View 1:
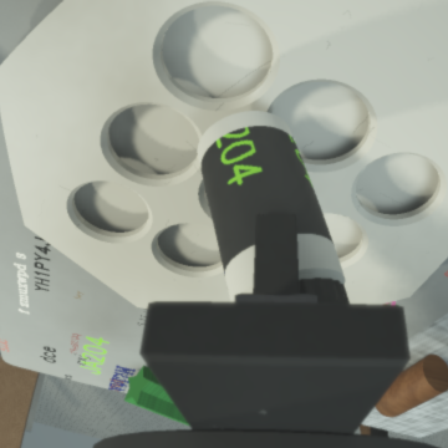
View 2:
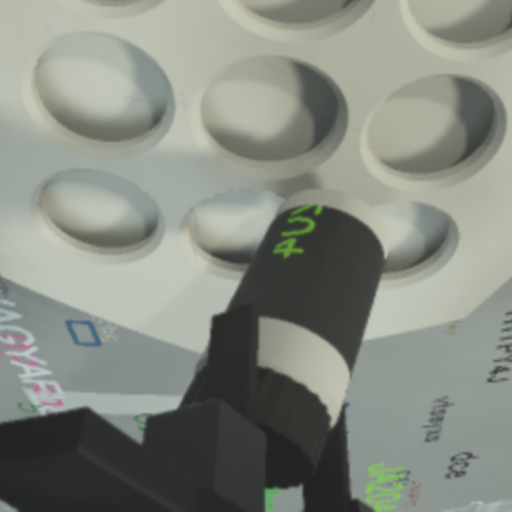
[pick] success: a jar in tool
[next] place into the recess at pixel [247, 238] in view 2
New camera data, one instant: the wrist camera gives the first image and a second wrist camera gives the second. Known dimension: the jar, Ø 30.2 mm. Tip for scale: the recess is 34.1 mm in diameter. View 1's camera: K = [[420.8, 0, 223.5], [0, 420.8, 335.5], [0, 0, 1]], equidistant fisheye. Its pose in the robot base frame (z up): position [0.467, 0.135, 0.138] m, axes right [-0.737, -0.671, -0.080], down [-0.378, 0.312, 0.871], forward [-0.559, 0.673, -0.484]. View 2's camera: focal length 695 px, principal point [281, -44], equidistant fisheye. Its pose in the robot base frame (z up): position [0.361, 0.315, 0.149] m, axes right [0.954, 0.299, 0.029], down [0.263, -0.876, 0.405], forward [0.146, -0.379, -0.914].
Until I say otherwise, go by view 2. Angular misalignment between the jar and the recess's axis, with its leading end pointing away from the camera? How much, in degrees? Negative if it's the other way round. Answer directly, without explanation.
+5
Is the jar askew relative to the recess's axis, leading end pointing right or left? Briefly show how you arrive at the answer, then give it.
Leading end at [333, 230]
50 mm back along its center line: [271, 381]
If it were straight, that would be at [352, 397]
The difference has a component of 80.9 px left
At about 4.94 px/mm, that's 80.9 / 4.94 = 16.4 mm
Its back end leans asin(16.4 / 50) = 19° that way, so its leading end points right
Answer: right
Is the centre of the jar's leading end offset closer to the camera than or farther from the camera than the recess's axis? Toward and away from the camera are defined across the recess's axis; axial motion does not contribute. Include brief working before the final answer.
View 2: leading end at [333, 230], recess at [247, 238]
View 1: leading end at [243, 141], recess at [321, 129]
Let g be the gap along the axis, d the offset away from view 2's camera, and s the offset to the right in view 2
s ≈ 22.6 mm
In view 2 it looks -2.3 mm out along the axis: 0.73 g + 0.68 d - 0.05 s = -2.3
In view 1 it looks 0.3 mm out along the axis: 0.54 g - 0.65 d - 0.53 s = 0.3
Solving: g = 9.0 mm, d = -11.4 mm
Answer: closer
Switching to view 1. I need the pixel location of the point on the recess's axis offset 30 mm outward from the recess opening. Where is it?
[329, 185]
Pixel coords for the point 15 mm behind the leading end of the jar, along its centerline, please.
[254, 176]
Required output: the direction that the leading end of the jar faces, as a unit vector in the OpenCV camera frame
[-0.20, -0.94, 0.29]
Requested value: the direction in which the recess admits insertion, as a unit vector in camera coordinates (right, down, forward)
[0.08, -0.87, 0.48]
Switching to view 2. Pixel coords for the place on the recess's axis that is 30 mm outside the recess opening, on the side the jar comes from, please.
[246, 325]
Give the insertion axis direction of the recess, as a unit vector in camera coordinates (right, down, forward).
[-0.03, -0.41, 0.91]
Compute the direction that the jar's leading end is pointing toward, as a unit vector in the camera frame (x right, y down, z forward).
[0.30, -0.32, 0.90]
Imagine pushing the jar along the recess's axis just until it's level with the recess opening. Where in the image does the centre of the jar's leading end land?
[330, 206]
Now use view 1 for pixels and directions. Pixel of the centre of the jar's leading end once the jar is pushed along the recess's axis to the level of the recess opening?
[244, 126]
